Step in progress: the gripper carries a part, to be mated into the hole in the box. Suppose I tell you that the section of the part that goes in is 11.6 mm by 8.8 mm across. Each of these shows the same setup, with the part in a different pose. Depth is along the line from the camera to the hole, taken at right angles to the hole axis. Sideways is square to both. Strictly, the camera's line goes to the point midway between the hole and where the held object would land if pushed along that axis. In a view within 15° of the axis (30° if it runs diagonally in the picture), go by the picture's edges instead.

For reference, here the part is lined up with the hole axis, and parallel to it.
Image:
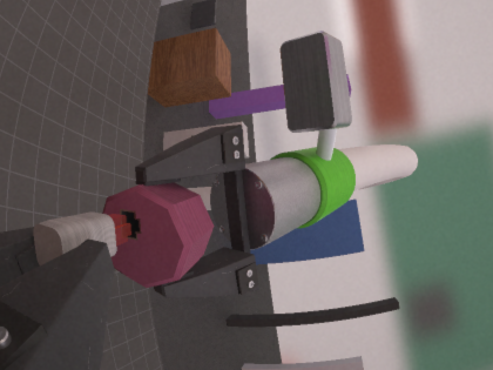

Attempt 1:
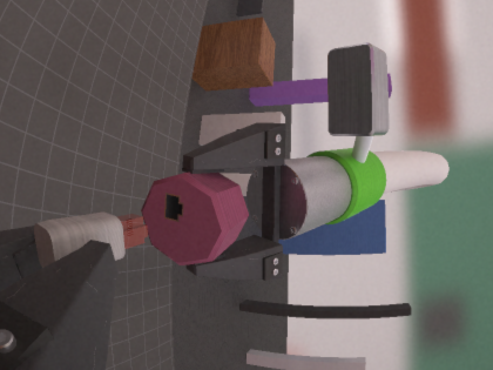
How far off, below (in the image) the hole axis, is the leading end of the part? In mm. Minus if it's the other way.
4.3
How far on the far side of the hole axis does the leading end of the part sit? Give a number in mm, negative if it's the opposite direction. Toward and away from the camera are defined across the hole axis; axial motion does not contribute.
2.3
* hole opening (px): (172,207)
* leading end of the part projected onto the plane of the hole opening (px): (171,216)

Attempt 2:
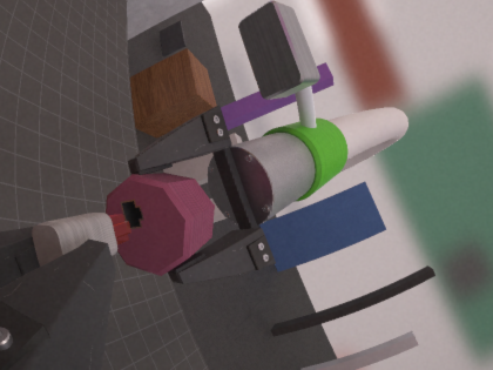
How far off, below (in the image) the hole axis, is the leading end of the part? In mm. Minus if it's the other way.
4.0
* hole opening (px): (131,214)
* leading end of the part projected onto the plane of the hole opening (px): (133,222)

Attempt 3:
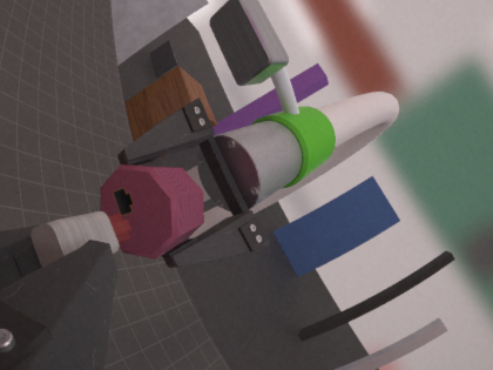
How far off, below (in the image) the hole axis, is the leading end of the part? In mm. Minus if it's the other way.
11.4
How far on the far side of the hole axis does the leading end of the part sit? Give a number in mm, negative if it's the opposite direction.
-7.7
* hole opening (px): (122,201)
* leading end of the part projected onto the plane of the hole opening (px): (140,221)

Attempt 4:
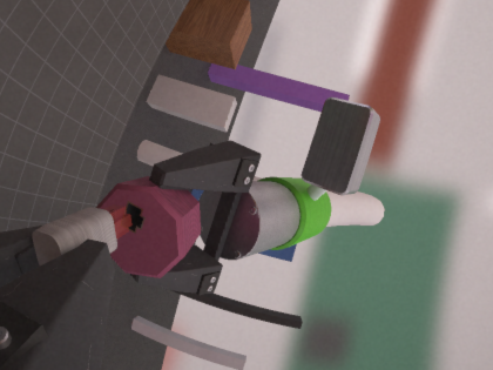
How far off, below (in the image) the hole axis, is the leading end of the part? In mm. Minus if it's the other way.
-1.9
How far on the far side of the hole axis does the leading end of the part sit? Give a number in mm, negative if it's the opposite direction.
-2.1
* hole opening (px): (131,217)
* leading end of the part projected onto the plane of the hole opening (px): (132,212)

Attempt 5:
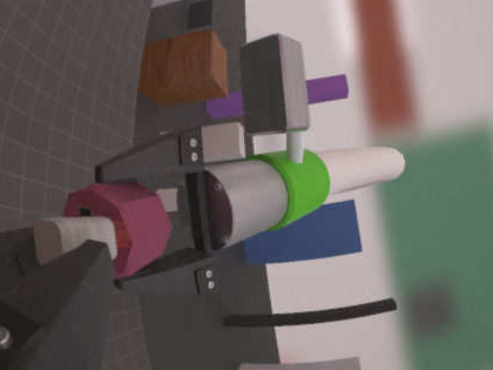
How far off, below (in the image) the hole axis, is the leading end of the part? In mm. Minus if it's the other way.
10.9
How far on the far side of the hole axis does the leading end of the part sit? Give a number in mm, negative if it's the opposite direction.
-22.2
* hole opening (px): (85,220)
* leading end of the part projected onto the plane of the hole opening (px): (126,232)

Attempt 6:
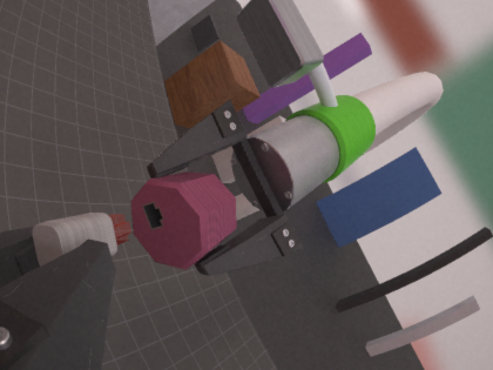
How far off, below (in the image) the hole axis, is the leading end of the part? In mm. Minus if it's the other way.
0.0
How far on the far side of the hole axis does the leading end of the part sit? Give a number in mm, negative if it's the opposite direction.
-1.8
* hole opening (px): (152,215)
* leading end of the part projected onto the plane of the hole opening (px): (154,214)
